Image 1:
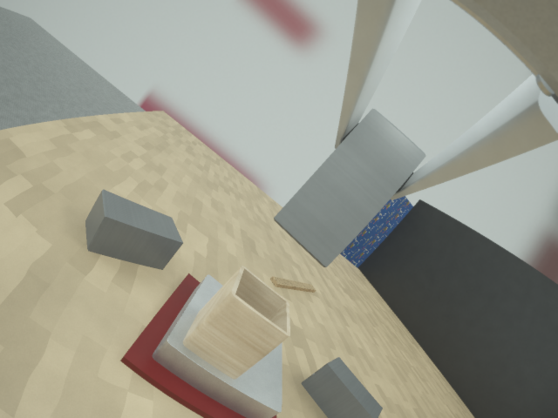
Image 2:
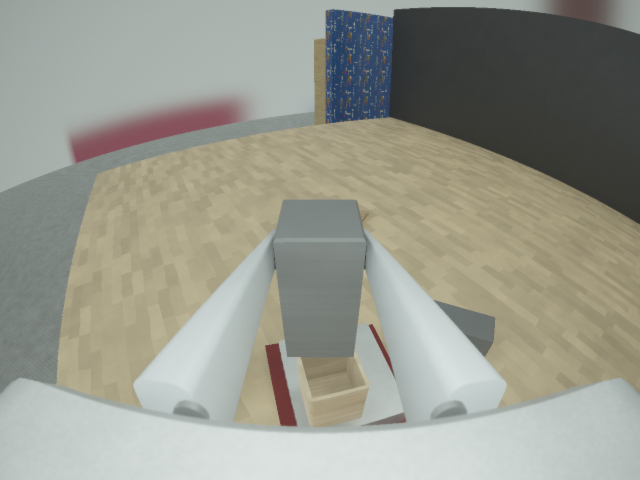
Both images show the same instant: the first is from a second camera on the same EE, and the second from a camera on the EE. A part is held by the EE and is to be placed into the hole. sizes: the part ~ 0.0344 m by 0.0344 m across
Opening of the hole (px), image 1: [263, 298]
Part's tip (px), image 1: [302, 240]
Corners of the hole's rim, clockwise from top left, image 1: [244, 268], [286, 301], [287, 332], [235, 294]
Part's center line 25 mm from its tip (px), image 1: [334, 205]
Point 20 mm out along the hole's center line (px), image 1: [287, 275]
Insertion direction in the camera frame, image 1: [-0.66, 0.74, 0.14]
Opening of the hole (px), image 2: [331, 369]
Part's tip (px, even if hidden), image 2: [320, 333]
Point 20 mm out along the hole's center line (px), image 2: [332, 352]
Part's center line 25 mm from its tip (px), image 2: [320, 301]
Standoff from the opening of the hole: 0.041 m
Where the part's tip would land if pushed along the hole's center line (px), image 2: [320, 372]
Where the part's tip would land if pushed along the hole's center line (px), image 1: [253, 290]
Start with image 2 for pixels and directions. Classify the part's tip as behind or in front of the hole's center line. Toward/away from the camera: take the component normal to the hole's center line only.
In front
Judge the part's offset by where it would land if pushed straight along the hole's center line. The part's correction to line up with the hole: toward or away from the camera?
Away
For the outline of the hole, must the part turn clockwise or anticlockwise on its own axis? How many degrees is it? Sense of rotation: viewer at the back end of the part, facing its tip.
15° anticlockwise
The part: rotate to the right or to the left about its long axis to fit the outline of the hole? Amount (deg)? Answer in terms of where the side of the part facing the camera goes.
15° right
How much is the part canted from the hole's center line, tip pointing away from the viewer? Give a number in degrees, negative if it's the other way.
0
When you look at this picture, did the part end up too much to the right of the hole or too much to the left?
left
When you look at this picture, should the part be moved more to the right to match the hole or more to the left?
right
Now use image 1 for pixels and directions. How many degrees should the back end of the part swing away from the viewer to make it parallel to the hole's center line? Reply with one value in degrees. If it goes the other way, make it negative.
0
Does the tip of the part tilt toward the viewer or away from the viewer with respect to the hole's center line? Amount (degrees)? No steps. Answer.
0°
